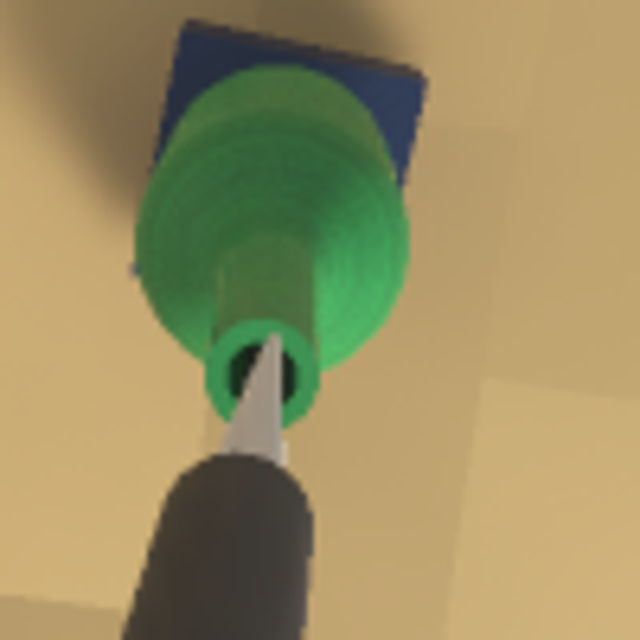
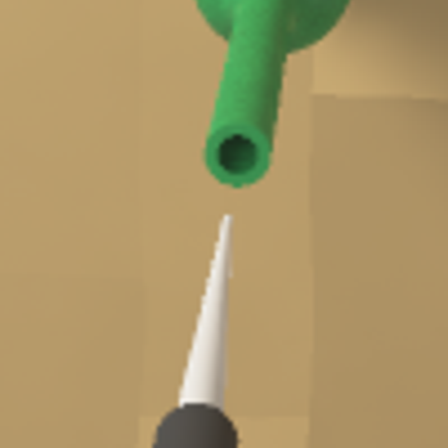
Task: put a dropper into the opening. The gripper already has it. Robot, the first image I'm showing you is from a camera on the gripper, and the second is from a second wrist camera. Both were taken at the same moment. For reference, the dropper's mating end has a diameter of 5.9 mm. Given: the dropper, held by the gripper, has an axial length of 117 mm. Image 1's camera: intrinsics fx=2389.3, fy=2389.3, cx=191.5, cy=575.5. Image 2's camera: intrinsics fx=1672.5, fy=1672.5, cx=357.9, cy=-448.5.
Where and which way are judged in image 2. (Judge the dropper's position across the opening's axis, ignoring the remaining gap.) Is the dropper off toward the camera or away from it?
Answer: away

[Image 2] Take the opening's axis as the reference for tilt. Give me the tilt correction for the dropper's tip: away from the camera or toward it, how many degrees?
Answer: Toward the camera, 2°

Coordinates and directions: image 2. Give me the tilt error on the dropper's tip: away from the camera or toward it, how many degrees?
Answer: Away from the camera, 2°

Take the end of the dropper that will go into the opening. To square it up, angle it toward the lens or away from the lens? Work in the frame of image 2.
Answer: Toward the lens
